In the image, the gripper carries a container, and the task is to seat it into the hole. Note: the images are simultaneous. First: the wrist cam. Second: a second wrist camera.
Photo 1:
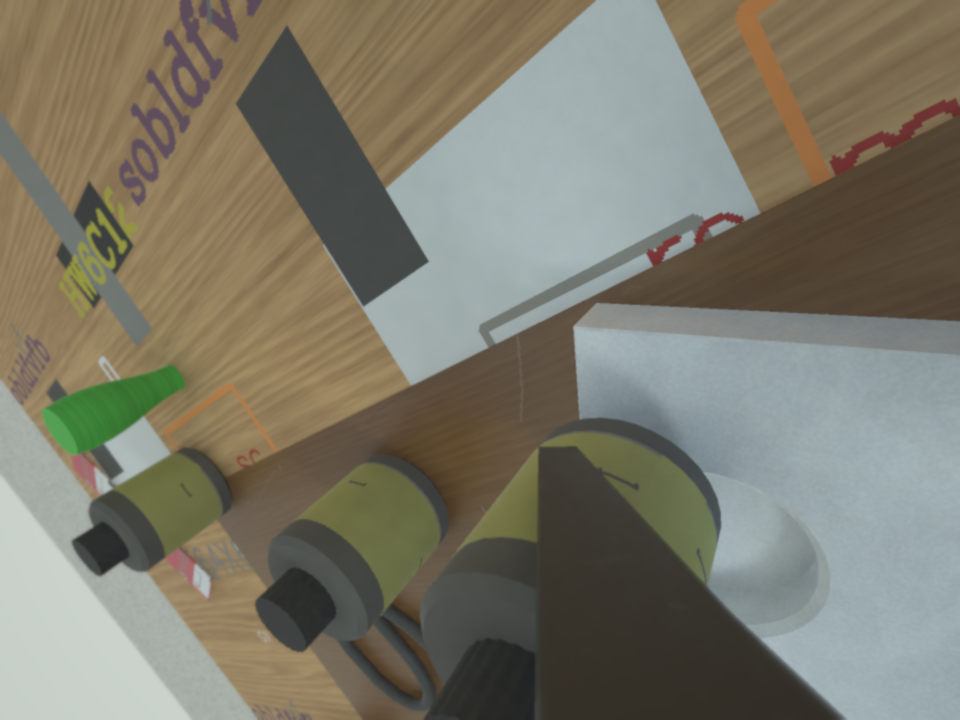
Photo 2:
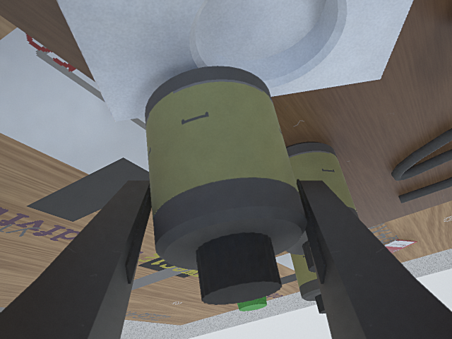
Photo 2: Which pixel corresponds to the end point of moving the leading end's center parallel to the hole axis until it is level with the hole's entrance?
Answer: x=203, y=84
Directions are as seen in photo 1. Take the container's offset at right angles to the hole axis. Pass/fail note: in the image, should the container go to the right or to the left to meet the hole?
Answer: To the right
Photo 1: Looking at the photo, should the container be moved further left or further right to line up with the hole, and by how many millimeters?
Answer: Further right, 21 mm
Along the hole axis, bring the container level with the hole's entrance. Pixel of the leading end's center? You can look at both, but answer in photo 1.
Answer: x=634, y=468
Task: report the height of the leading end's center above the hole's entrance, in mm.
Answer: 10
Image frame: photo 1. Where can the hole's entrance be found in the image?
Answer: x=707, y=557
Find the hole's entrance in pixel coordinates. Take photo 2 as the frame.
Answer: x=268, y=36
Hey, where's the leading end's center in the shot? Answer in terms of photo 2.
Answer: x=208, y=107
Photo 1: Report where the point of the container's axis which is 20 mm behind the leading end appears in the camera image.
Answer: x=588, y=560
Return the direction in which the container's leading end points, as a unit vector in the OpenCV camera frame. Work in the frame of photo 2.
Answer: [-0.16, -0.85, 0.50]
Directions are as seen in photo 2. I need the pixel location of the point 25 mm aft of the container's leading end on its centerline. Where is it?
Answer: x=220, y=174
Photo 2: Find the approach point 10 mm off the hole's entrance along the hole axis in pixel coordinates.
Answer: x=275, y=60
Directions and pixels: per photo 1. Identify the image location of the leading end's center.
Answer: x=621, y=495
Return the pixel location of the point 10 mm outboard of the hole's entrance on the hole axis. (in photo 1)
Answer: x=698, y=590
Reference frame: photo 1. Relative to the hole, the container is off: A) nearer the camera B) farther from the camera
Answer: A
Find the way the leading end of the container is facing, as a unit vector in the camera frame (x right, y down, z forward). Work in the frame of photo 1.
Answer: [0.49, -0.42, 0.76]
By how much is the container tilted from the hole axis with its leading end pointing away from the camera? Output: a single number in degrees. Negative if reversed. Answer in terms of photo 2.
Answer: 0
